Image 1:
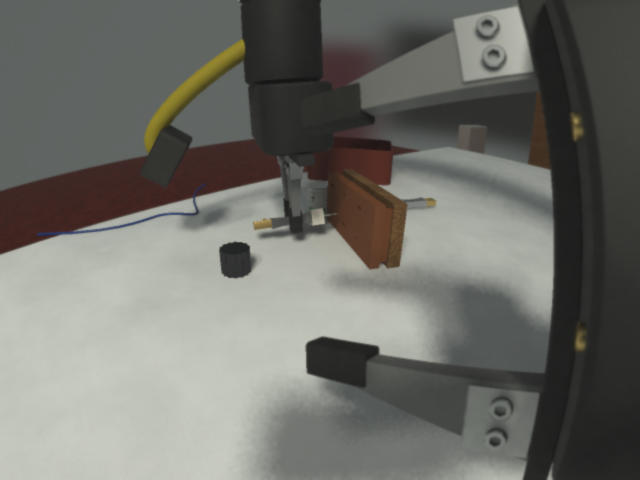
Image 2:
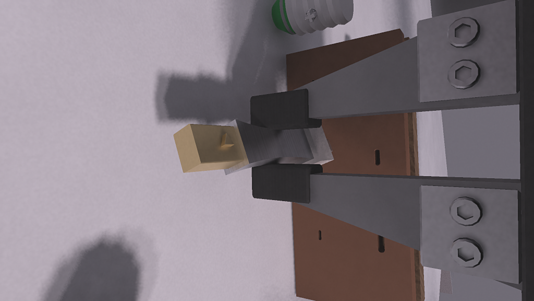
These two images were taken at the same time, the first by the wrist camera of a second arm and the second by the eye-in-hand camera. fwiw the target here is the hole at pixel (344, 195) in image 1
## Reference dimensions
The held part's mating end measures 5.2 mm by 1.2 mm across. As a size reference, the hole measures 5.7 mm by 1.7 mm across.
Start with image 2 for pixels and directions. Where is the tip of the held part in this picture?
(329, 145)

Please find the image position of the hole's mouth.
(377, 157)

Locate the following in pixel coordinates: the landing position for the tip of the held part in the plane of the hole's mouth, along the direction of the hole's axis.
(332, 145)

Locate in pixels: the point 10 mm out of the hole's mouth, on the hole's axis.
(369, 158)

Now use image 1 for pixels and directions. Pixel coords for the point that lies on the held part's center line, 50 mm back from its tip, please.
(278, 222)

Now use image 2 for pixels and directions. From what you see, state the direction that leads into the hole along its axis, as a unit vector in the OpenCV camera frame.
[0.54, -0.01, 0.84]

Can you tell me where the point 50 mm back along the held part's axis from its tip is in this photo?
(245, 147)

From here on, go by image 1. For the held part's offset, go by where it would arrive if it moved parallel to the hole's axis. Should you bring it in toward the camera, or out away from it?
In toward the camera

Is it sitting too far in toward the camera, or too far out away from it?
Too far out away from it

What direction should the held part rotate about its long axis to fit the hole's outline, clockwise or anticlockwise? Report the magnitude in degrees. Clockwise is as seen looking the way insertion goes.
clockwise, 19 deg

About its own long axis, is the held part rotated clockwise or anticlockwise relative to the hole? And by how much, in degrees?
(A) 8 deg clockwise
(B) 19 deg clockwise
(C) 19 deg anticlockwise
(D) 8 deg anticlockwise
C

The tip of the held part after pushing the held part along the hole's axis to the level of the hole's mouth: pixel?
(341, 213)

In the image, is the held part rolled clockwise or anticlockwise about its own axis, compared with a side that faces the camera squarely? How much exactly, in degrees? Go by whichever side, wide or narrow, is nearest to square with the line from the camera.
Can't tell exactly from this view: probably between 62 deg clockwise and 12 deg anticlockwise. A closer look or another angle would help.

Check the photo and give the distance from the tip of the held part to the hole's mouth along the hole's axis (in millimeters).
3.3 mm

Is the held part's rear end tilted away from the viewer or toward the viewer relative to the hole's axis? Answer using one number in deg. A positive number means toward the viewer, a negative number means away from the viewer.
-1

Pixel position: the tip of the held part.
(337, 213)

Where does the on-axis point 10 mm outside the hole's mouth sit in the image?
(332, 195)

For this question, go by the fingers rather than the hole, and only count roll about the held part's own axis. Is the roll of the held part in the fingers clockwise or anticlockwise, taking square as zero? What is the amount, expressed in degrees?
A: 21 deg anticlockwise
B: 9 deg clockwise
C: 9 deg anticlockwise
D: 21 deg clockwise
A

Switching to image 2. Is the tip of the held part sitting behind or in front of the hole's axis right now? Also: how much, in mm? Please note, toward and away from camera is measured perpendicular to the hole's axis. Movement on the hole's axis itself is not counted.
behind, 17.1 mm

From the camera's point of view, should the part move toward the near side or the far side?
Toward the near side.
